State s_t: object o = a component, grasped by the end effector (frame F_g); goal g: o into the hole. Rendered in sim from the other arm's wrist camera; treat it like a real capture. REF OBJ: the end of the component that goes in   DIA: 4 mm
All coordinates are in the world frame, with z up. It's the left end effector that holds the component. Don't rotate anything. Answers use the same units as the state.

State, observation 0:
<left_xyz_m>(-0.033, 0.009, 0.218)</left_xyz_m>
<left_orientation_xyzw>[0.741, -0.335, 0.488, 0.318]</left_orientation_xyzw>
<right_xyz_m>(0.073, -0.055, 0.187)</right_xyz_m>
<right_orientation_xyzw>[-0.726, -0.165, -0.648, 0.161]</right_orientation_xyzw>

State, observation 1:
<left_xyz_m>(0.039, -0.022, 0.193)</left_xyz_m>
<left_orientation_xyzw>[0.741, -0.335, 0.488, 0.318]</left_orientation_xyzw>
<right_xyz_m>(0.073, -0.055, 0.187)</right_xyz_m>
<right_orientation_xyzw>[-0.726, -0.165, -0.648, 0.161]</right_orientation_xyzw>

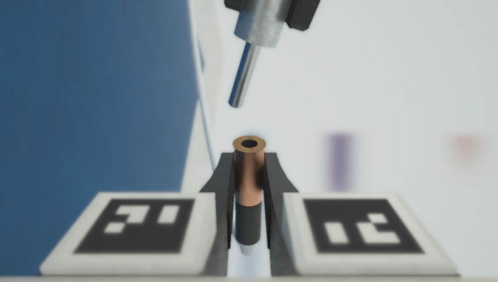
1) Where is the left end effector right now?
(0.039, -0.022, 0.193)

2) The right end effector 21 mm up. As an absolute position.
(0.073, -0.055, 0.208)
